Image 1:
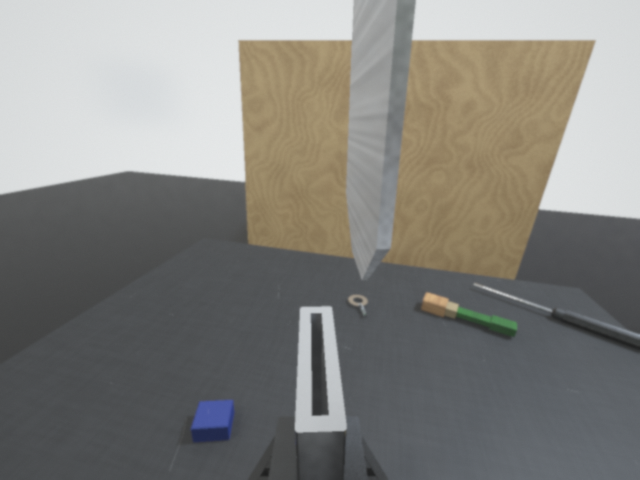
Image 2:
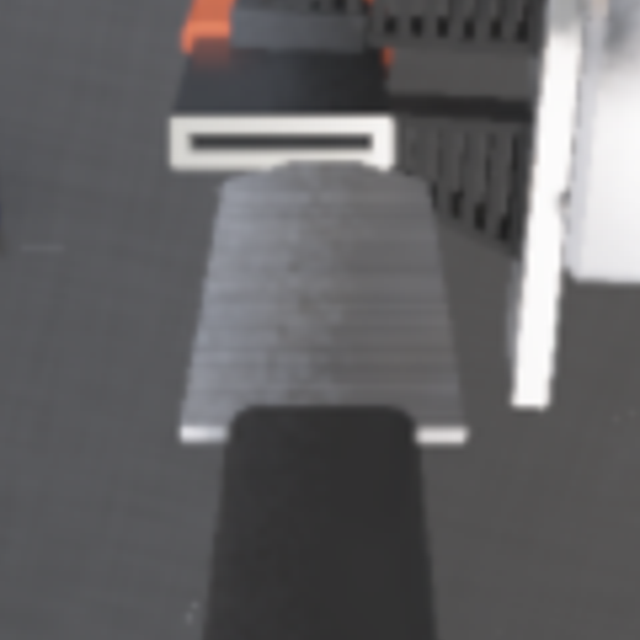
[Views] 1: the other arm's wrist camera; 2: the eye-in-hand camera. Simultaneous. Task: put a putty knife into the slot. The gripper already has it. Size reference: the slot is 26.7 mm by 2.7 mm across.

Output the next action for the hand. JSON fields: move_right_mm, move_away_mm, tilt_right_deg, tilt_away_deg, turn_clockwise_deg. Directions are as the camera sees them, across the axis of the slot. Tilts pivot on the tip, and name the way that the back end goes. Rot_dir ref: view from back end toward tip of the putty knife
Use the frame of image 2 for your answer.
{"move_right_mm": -6.3, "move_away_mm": 6.2, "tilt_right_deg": 0, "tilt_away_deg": 0, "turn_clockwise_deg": 0}
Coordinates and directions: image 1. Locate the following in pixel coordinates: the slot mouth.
(317,353)
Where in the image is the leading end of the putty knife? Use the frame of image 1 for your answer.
(358,264)
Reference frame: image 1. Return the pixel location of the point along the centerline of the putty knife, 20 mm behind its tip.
(367,119)
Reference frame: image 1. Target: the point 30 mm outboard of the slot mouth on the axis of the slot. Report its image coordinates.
(317,207)
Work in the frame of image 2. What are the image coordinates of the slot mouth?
(280,142)
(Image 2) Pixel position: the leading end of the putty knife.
(326,163)
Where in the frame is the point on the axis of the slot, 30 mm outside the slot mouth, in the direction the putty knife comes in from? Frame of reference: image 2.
(273,227)
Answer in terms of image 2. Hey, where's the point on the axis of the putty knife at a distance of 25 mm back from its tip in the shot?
(325,244)
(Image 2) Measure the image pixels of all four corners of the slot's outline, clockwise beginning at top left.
(187,133), (373,133), (373,151), (188,150)
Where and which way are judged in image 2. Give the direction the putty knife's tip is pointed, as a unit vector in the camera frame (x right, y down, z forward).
[0.01, -0.33, 0.94]
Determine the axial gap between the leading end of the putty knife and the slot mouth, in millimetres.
23 mm
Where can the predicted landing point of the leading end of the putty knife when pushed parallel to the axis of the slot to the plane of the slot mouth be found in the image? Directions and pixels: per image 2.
(326,103)
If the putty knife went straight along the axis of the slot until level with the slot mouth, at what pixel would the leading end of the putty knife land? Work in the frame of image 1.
(352,379)
